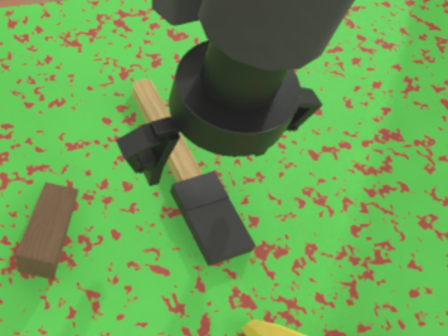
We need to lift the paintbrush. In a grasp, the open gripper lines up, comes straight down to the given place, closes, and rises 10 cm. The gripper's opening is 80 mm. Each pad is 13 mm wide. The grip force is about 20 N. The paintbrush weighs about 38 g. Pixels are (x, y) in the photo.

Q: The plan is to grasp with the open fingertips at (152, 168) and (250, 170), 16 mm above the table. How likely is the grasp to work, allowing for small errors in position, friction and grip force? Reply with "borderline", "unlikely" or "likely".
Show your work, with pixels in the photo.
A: Way in: clear.
Between the pads: nothing. They close 3 mm short of it.
Answer: unlikely
